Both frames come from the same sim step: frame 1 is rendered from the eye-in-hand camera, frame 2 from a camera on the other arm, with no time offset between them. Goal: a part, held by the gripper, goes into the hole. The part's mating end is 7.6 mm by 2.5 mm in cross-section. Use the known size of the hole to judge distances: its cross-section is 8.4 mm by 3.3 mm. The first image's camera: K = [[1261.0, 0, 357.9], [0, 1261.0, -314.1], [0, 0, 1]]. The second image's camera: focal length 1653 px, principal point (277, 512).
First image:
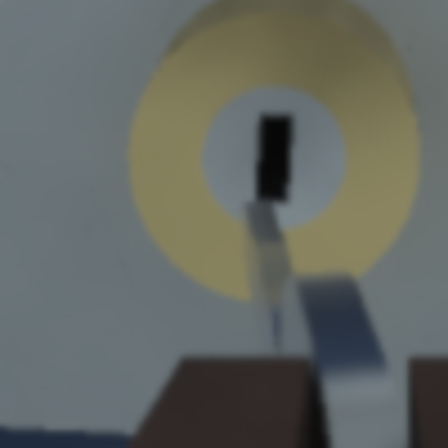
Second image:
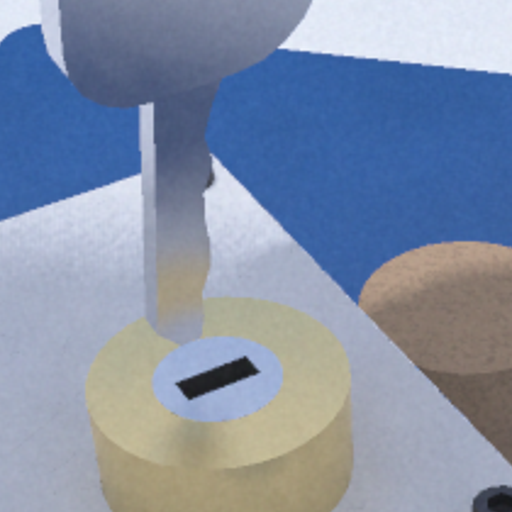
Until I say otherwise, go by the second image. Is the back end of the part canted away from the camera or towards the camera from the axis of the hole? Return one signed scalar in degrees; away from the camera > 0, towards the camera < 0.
-9
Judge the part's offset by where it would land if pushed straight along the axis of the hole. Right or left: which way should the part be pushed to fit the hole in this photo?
It should be pushed to the right.
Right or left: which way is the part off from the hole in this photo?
It's off to the left.
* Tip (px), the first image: (256, 213)
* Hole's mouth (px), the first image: (274, 157)
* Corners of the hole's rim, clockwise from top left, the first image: (259, 112), (294, 114), (289, 203), (254, 201)
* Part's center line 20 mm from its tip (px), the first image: (284, 323)
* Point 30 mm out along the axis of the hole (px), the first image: (245, 316)
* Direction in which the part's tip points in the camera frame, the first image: [-0.18, 0.01, 0.98]
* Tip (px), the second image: (185, 333)
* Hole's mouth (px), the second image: (217, 378)
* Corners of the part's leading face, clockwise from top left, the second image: (169, 329), (188, 321), (201, 337), (181, 345)
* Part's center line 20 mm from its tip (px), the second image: (185, 183)
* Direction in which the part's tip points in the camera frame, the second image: [-0.05, 0.59, 0.80]
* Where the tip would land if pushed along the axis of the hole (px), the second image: (191, 381)
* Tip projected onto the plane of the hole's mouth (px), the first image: (262, 185)
